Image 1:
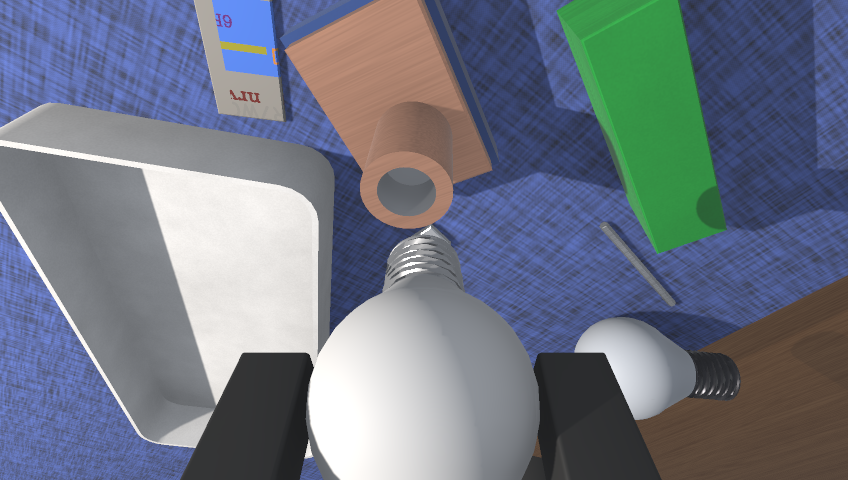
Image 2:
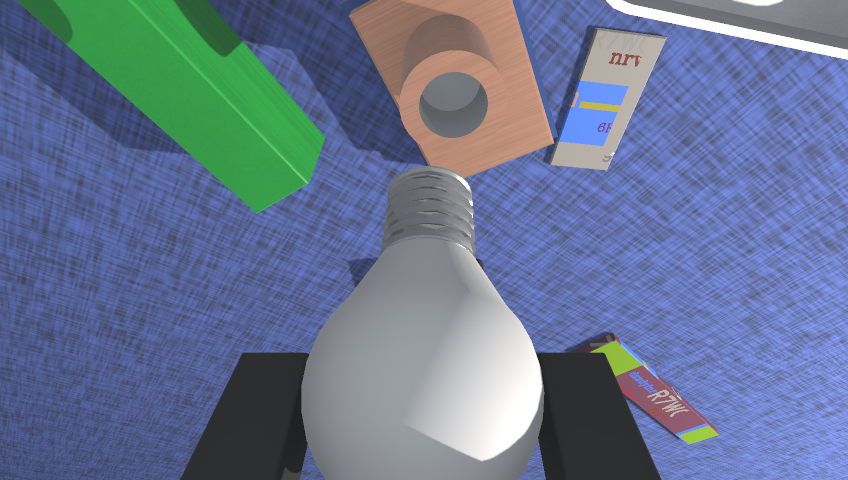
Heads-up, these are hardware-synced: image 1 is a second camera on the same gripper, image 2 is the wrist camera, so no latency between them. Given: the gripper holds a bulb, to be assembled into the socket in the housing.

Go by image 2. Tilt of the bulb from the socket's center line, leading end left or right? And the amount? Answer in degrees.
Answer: Right, 4 degrees
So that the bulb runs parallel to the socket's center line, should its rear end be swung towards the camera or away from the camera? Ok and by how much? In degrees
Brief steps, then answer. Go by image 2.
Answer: Leading end at [430, 194]
30 mm back along its center line: [425, 338]
If it were straight, that would be at [434, 315]
The difference has a component of 27.0 px away from the camera
At about 4.17 px/mm, that's 27.0 / 4.17 = 6.5 mm
Its rear end leans asin(6.5 / 30) = 13° that way, so its leading end points towards the camera
Answer: Towards, 13 degrees
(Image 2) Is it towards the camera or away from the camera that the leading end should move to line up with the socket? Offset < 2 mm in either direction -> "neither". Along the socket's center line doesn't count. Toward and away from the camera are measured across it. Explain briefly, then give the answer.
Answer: Image 2: leading end at [430, 194], socket at [453, 106]
Image 1: leading end at [423, 265], socket at [406, 192]
Let g be the gap along the axis, d the offset away from image 2's camera, and s the offset to the right in image 2
s ≈ -6.9 mm
In image 2 it looks 15.6 mm out along the axis: 0.41 g + 0.91 d + 0.07 s = 15.6
In image 1 it looks 15.8 mm out along the axis: 0.58 g - 0.79 d + 0.2 s = 15.8
Solving: g = 33.3 mm, d = 2.7 mm
Answer: Towards
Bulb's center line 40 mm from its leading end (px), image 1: [423, 413]
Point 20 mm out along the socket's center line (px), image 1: [400, 237]
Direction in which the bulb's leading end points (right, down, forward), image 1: [-0.02, -0.46, 0.89]
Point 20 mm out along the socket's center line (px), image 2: [459, 144]
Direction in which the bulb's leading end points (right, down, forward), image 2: [0.02, -0.80, 0.60]
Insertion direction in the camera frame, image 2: [-0.03, -0.64, 0.77]
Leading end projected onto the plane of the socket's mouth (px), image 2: [427, 119]
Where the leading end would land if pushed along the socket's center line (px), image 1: [428, 183]
